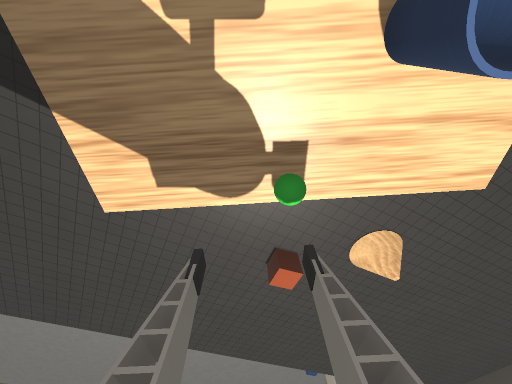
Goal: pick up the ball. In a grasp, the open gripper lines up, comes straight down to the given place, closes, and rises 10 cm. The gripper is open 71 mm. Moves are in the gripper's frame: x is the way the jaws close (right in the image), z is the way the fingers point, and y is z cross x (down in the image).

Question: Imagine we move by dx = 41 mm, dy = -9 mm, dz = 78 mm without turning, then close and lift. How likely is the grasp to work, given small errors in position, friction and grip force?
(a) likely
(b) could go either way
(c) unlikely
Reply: b

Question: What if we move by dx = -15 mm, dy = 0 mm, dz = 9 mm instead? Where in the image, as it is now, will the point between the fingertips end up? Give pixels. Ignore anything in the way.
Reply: (234, 246)

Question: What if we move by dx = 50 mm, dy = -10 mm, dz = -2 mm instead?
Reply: (326, 244)
